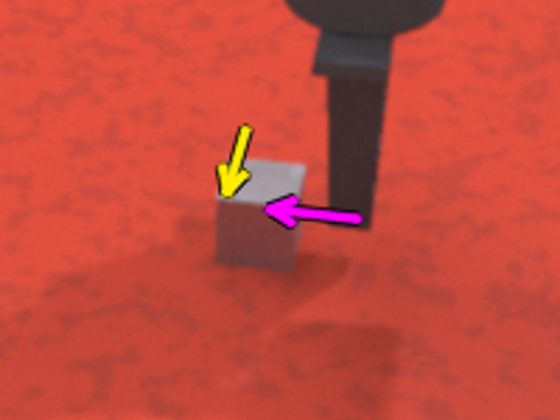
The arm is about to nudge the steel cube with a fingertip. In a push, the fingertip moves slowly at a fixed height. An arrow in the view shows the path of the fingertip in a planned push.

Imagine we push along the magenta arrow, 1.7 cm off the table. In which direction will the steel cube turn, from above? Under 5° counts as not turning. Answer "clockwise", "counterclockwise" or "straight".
straight
